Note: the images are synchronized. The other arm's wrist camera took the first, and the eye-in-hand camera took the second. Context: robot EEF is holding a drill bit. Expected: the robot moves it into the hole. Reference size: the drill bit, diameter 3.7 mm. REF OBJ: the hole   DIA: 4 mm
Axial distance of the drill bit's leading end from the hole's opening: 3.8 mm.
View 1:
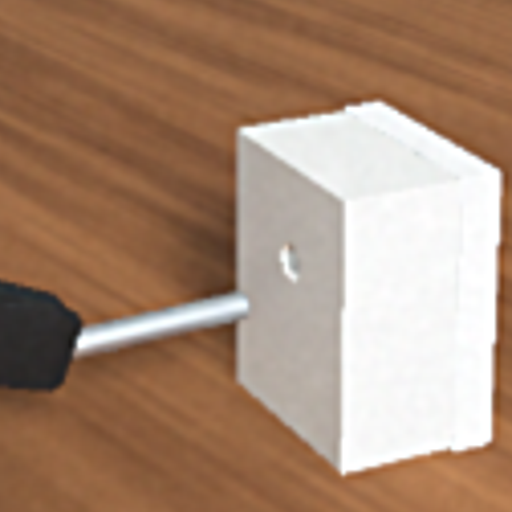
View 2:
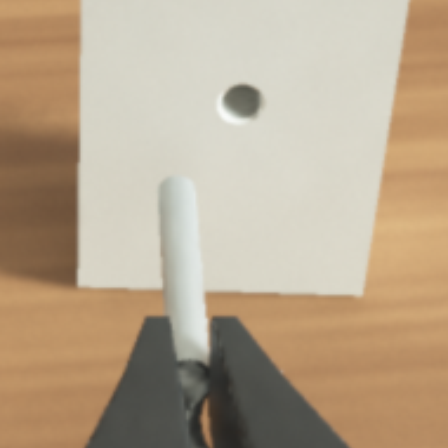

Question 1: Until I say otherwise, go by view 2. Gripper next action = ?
Swing the drill bit's tail end 2 degrees to the left, pivoting on its leading end. Move the drill bit 6.7 mm to the right and 7.1 mm nearer to the camera. Then guide it straight in.

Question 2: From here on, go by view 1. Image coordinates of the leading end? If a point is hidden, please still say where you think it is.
(244, 304)

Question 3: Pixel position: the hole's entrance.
(290, 262)

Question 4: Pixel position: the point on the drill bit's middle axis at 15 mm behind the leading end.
(142, 328)

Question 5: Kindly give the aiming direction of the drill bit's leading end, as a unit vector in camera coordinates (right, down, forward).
[0.86, -0.18, 0.48]

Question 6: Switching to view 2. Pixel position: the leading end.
(175, 188)

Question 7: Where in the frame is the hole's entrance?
(241, 104)

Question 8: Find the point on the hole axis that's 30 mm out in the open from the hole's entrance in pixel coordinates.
(253, 303)

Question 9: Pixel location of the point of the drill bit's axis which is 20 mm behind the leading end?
(185, 323)

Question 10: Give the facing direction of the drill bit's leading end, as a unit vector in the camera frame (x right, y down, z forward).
[0.00, -0.67, 0.74]

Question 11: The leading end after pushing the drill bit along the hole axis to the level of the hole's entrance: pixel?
(175, 166)

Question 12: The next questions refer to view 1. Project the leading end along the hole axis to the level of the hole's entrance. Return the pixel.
(269, 299)

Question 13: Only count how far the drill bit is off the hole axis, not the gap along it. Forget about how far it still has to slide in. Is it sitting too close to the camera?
No

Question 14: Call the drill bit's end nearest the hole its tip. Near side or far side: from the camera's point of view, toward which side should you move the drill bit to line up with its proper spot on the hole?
Near side
